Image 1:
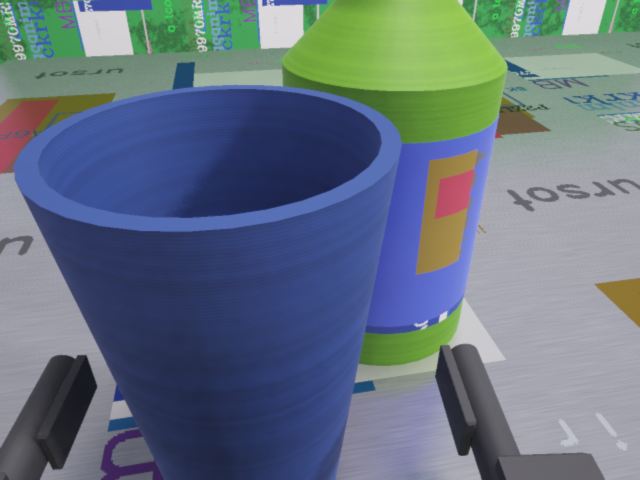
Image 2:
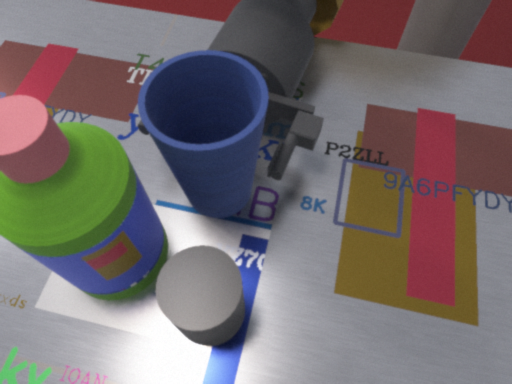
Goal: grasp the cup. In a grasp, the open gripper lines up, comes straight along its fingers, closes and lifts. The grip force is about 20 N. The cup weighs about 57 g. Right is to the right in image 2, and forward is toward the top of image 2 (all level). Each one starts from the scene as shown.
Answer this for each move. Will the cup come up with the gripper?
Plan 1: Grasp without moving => Yes.
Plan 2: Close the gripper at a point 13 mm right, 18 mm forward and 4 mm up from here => No.
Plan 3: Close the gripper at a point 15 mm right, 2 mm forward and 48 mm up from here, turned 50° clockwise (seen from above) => Yes.
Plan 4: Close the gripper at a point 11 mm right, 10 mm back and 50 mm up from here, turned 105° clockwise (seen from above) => Yes.
